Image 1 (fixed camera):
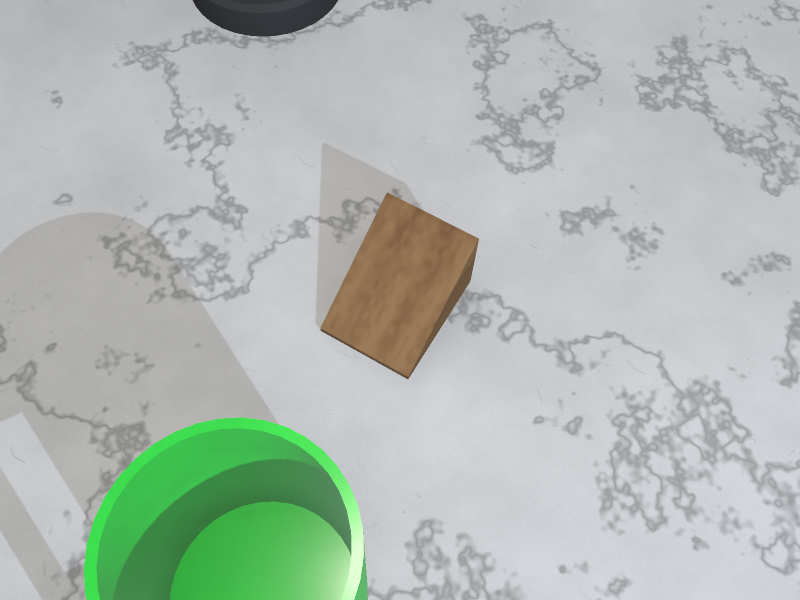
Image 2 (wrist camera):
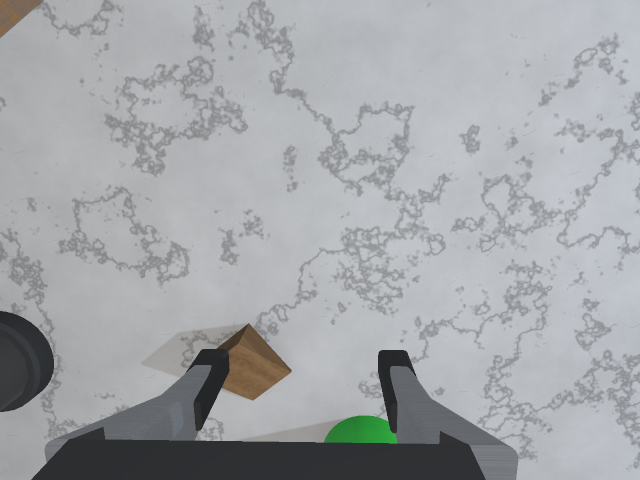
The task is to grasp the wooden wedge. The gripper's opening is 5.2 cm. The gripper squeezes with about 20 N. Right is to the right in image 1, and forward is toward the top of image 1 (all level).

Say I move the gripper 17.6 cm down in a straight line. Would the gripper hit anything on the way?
No.
